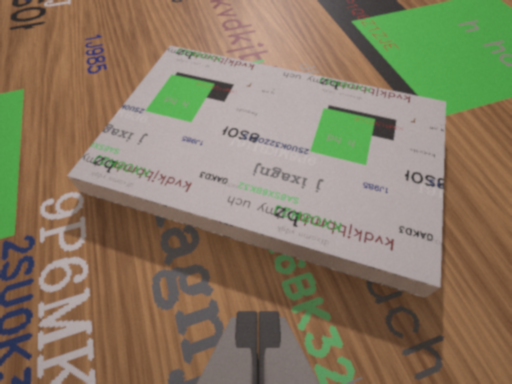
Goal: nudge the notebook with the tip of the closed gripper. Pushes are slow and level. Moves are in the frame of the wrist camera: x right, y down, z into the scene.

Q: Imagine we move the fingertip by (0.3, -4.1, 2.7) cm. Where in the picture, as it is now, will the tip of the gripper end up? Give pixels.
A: (266, 193)

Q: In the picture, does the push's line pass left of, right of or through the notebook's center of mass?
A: Through it

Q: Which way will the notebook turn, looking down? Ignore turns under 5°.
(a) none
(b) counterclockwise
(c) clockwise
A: a
